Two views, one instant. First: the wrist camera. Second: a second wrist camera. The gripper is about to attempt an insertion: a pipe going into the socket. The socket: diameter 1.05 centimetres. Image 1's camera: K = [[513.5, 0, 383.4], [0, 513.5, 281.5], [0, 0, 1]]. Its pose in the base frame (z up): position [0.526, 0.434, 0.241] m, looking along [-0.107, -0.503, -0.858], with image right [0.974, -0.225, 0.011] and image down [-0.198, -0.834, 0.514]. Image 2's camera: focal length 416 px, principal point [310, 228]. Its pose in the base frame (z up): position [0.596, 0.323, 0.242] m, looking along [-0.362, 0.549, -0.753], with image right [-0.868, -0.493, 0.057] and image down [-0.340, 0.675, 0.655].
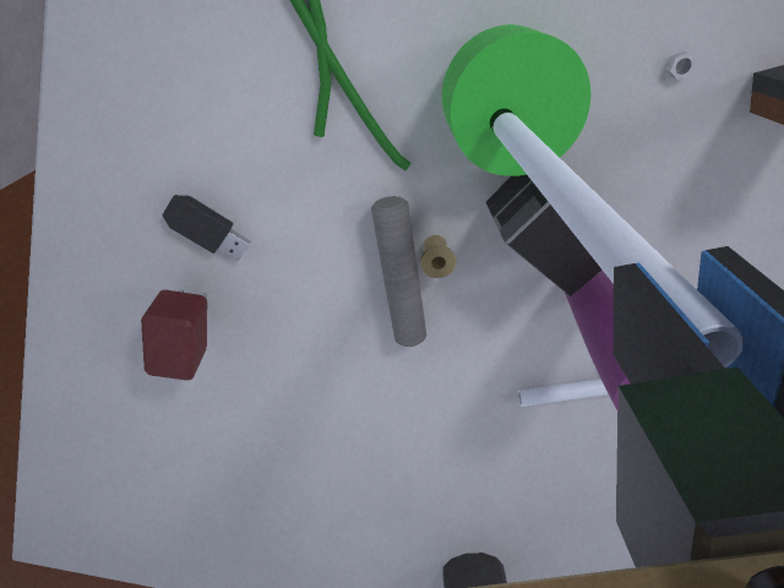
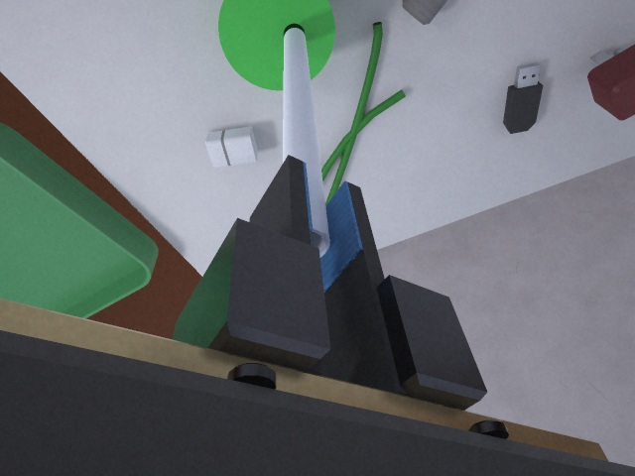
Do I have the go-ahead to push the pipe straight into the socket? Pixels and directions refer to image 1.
Yes. It's lined up and straight, so guide it straight in.
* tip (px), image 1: [506, 126]
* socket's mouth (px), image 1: [502, 121]
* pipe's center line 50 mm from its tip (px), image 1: [543, 167]
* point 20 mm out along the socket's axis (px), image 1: [514, 135]
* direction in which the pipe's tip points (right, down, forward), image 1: [-0.02, -0.51, 0.86]
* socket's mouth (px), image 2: [294, 35]
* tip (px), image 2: [294, 39]
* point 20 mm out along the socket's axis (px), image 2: [295, 49]
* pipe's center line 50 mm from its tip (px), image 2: [297, 80]
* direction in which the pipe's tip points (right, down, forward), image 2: [-0.05, -0.65, 0.76]
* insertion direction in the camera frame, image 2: [-0.06, -0.66, 0.75]
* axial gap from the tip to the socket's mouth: 6.3 mm
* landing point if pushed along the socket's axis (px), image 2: [294, 35]
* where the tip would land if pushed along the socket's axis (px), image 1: [502, 122]
